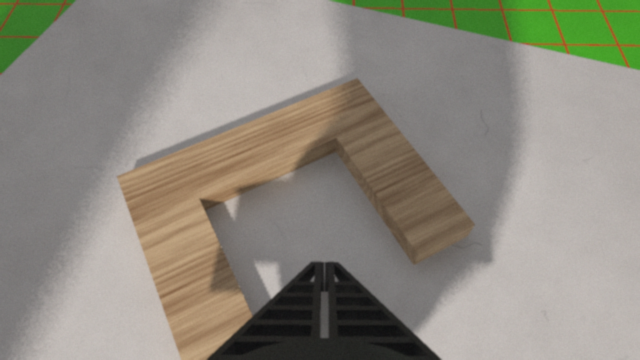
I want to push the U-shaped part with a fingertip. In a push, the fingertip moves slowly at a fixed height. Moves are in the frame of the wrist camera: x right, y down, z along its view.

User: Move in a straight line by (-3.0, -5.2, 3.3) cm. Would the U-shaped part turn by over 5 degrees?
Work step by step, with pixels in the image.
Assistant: The push goes from (324, 266) to (257, 138).
In the image, it goes mostly up.
The center of mass is at (281, 190).
The push's line passes through the center of mass.
Pushing up, through the center of mass, slides it with almost no turn.
Answer: No.
